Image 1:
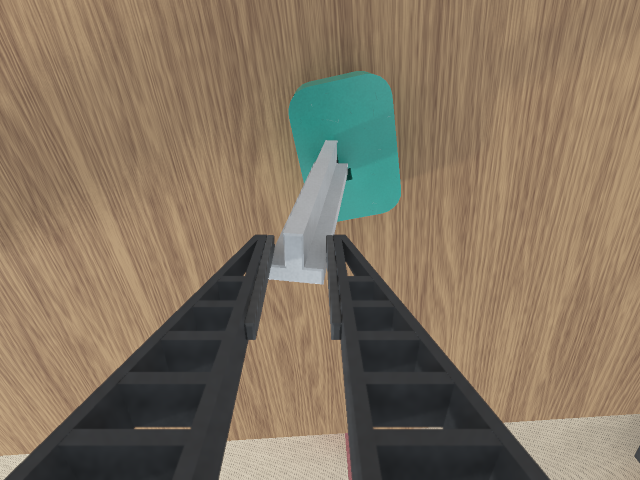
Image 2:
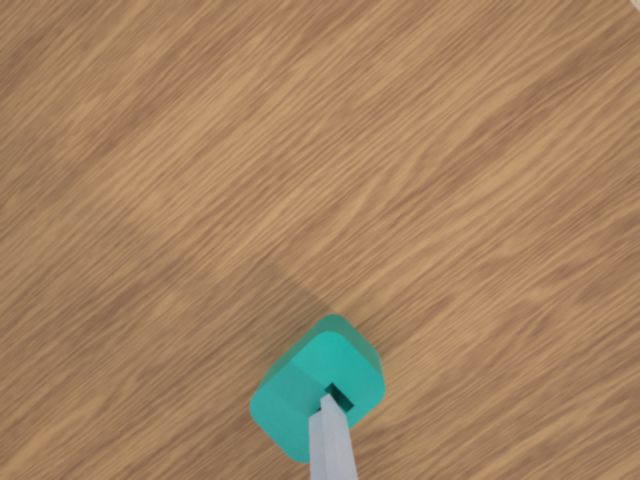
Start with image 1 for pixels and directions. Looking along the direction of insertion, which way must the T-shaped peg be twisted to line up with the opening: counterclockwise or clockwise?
counterclockwise
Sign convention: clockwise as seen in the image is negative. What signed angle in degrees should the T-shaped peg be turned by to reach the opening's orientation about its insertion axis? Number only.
12
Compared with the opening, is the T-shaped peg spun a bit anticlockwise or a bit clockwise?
clockwise
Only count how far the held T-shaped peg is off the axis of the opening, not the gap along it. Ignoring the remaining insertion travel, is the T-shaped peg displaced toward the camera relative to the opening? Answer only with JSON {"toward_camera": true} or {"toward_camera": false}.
{"toward_camera": true}
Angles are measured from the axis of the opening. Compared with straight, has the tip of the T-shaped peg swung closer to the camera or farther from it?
closer
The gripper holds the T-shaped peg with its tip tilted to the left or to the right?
The tip is tilted to the right.
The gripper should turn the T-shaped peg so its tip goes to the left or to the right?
So the tip goes to the left.
